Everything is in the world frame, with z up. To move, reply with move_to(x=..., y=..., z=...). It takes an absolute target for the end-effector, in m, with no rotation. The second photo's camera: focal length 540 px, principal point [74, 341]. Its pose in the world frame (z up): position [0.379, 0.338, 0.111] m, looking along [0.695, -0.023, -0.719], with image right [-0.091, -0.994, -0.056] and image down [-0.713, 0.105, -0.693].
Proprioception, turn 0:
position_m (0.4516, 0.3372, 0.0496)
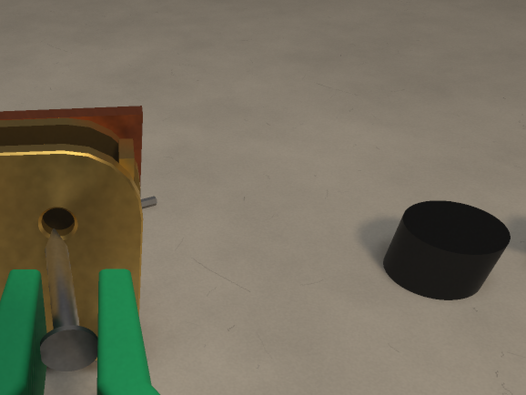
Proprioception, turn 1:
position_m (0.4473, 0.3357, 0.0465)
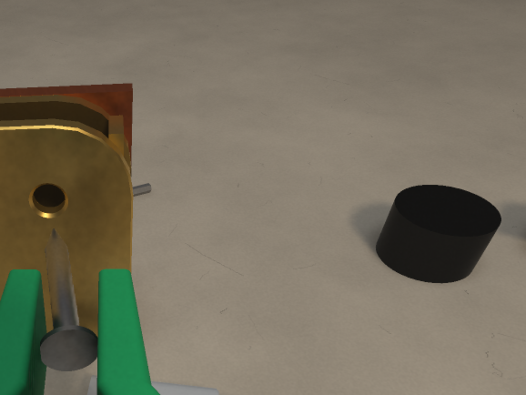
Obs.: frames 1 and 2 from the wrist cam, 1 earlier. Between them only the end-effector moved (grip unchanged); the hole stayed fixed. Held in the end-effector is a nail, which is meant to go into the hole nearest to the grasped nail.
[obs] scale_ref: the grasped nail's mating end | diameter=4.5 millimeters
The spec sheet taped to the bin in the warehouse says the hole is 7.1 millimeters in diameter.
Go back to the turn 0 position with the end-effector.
move_to(x=0.4516, y=0.3372, z=0.0496)
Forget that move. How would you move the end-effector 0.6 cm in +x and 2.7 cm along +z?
move_to(x=0.4533, y=0.3357, z=0.0735)
